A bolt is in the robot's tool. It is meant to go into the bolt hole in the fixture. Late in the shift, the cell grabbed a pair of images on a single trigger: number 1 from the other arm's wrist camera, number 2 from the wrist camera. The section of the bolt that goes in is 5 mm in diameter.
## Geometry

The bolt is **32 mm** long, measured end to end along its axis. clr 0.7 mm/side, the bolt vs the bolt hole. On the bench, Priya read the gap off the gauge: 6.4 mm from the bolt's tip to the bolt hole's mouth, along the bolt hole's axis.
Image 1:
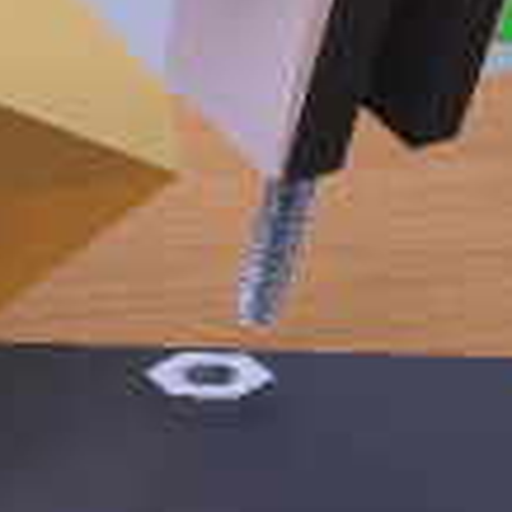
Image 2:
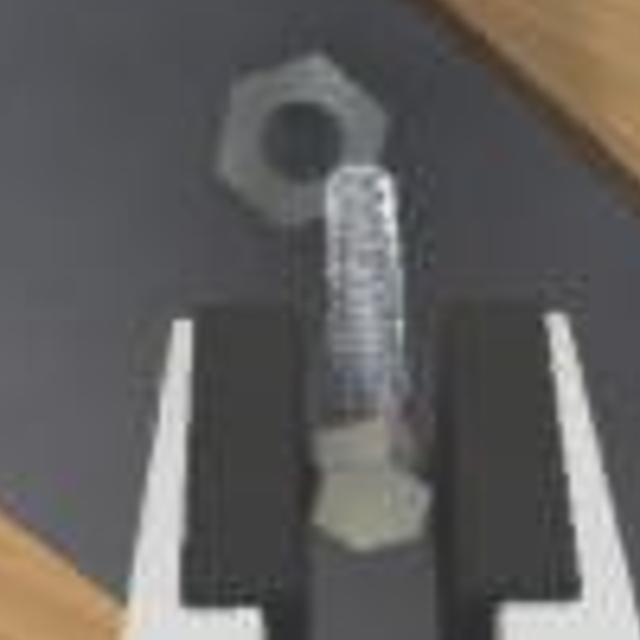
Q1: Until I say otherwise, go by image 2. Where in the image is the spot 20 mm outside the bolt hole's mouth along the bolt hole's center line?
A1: (305, 217)
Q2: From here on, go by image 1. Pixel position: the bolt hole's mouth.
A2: (209, 374)
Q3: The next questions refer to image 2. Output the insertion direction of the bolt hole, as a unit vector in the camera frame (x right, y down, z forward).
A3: [-0.03, -0.39, 0.92]
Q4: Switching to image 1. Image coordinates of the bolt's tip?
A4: (253, 313)
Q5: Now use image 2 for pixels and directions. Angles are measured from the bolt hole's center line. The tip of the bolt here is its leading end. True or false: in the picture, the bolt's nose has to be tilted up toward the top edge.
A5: False
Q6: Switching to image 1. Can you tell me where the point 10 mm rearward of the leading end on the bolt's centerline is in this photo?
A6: (275, 237)
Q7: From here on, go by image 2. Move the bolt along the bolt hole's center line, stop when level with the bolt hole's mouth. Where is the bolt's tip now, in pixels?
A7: (358, 166)
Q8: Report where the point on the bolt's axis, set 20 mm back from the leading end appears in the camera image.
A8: (367, 372)
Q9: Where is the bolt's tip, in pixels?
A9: (361, 189)
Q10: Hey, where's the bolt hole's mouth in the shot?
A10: (302, 143)
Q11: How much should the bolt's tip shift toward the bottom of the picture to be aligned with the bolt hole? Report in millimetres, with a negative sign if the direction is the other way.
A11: -1.8
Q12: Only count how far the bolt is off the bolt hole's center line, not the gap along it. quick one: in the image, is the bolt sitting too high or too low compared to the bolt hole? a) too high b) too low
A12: b
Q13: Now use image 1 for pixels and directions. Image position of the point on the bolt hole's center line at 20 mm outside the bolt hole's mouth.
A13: (210, 191)
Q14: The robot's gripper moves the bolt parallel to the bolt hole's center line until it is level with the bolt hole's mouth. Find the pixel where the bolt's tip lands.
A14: (252, 370)
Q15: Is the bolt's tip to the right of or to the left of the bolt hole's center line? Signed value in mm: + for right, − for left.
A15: +4.4
